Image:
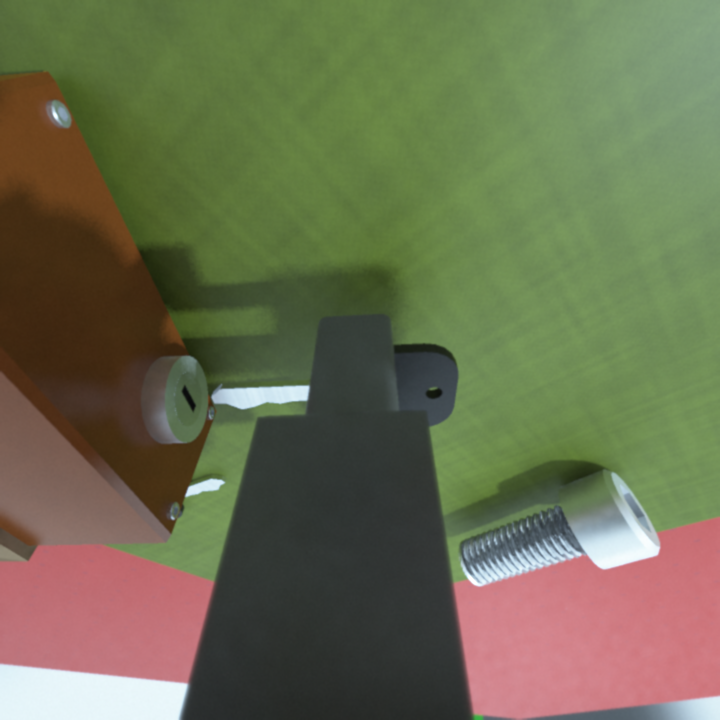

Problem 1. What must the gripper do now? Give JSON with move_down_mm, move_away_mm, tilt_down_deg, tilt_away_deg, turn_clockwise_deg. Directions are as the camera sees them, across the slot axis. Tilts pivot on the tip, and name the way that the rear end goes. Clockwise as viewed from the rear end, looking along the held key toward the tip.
{"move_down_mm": 0.1, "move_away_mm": 0.1, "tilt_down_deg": 0, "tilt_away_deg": 0, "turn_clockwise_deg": 0}
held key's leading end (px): (214, 397)
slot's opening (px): (188, 398)
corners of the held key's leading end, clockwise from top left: (213, 391), (216, 397), (214, 403), (211, 397)
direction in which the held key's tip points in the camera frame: [-1.00, 0.04, 0.05]
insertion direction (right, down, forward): [-1.00, 0.04, 0.05]
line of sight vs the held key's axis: 66°
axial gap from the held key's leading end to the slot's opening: 6 mm
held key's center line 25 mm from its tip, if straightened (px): (314, 393)
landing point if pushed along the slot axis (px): (188, 398)
